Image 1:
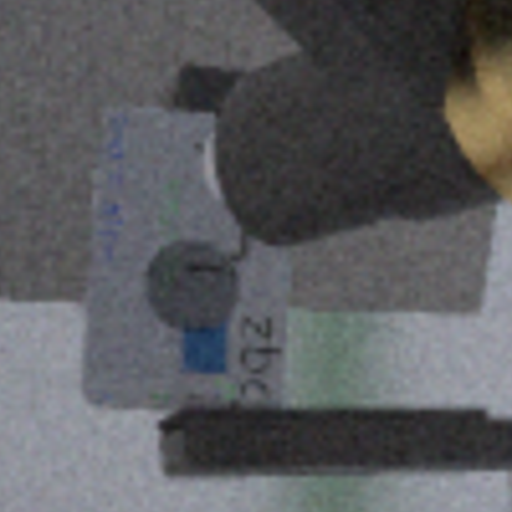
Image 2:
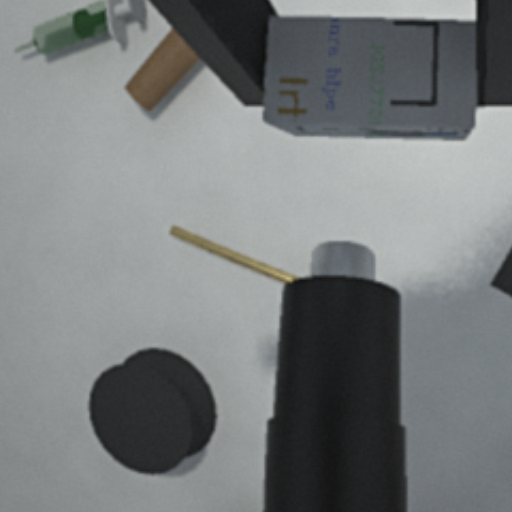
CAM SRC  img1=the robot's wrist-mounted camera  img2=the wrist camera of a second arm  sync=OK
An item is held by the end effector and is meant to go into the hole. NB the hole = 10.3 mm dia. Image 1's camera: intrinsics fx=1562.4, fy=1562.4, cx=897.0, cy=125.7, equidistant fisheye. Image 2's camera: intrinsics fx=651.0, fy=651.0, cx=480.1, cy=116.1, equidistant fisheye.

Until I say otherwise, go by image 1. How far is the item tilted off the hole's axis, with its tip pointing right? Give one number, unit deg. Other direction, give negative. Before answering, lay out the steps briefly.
Tip at [243, 168]
30 mm back along its center line: [435, 101]
If it were straight, that would be at [263, 60]
The difference has a component of 179.8 px right
At about 12.09 px/mm, that's 179.8 / 12.09 = 14.9 mm
Its back end leans asin(14.9 / 30) = 30° that way, so its tip points left
=> -30
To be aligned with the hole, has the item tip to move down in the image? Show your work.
Tip at [243, 168], hole at [192, 285]
Gap along the axis ≈ 18.8 mm
Pushed straight in, it lands at [234, 218]
Its miss has a component of 72.5 px up in the image
Scale that way ≈ 9.09 px/mm
Offset = 72.5 / 9.09 = 8.0 mm
=> yes
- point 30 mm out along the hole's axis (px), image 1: [197, 212]
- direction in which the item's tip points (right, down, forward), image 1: [-0.83, 0.20, 0.53]
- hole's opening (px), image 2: [398, 133]
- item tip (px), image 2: [343, 253]
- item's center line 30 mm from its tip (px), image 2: [336, 452]
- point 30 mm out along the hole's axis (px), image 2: [395, 321]
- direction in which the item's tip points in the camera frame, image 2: [-0.04, -0.81, 0.59]
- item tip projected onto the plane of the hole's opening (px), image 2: [346, 129]
